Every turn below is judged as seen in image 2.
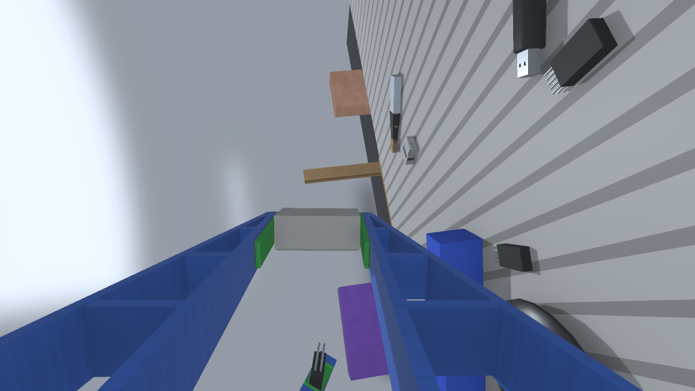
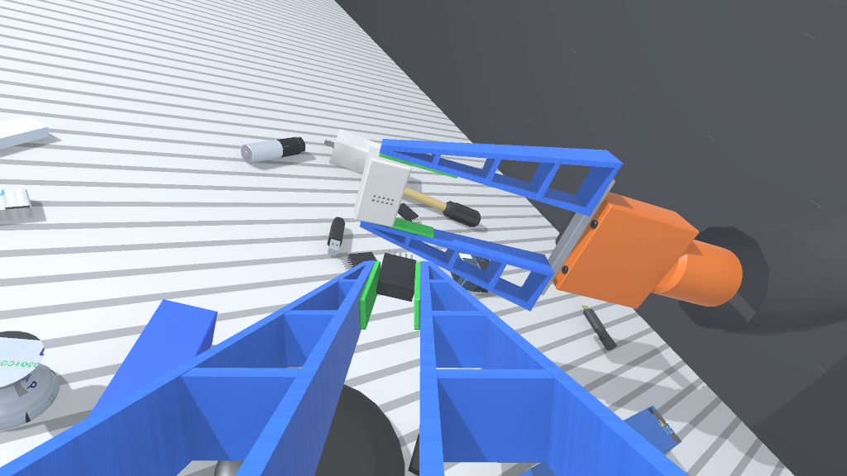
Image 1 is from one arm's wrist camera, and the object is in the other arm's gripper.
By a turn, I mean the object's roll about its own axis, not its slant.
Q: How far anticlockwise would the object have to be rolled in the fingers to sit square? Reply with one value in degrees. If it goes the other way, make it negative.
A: +15
